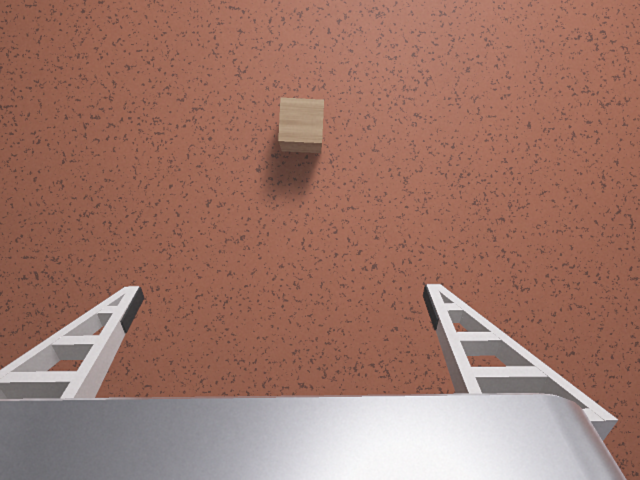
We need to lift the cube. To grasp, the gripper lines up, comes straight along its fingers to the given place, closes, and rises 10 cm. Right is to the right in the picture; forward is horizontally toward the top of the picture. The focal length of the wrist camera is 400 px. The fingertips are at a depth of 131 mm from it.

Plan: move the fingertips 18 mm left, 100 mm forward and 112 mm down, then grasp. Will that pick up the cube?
Yes.

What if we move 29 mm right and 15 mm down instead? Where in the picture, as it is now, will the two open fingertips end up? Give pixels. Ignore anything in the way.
[240, 287] and [491, 285]

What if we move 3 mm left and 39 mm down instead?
[173, 281] and [390, 280]

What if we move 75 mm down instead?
[205, 275] and [383, 274]

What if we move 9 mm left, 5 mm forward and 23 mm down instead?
[145, 271] and [384, 269]

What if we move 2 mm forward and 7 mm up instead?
[134, 288] and [429, 286]

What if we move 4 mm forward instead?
[143, 279] and [423, 277]

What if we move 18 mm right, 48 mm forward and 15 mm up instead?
[183, 132] and [497, 131]

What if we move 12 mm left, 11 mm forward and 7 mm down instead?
[118, 257] and [383, 255]
